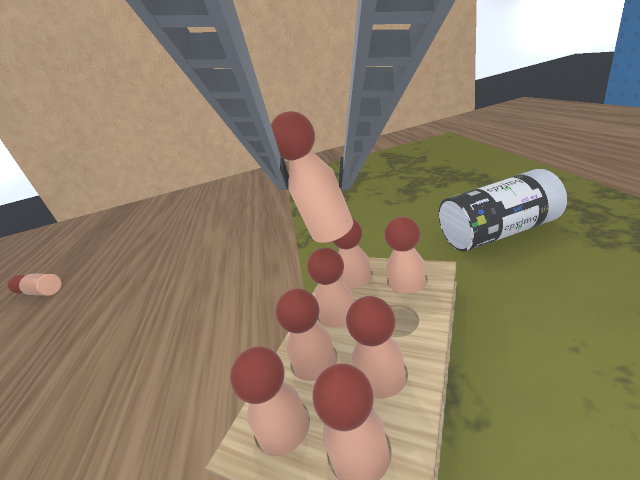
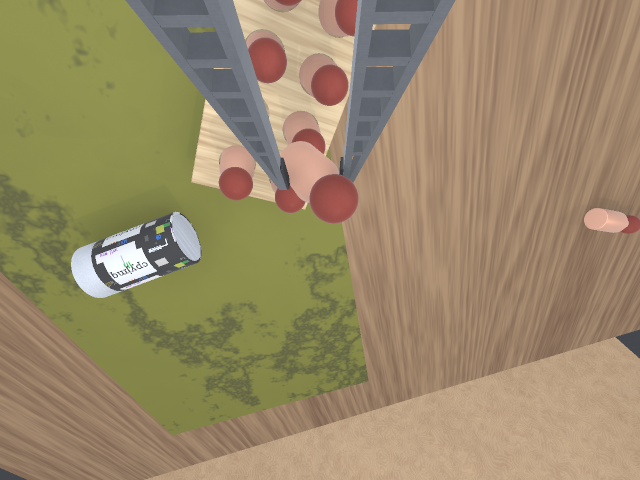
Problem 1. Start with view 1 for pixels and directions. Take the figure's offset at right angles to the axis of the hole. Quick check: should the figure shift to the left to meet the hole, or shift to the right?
It should shift to the right.

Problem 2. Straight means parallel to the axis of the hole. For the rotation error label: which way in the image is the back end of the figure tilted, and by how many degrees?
Left, 9°

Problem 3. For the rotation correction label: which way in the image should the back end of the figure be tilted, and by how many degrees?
Right, 9°

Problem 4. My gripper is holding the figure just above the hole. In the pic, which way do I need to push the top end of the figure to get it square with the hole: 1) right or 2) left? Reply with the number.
1

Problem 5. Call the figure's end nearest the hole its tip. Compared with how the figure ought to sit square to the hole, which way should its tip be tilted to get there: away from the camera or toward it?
Toward it

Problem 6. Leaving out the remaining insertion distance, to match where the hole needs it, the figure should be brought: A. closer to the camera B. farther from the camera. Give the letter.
A
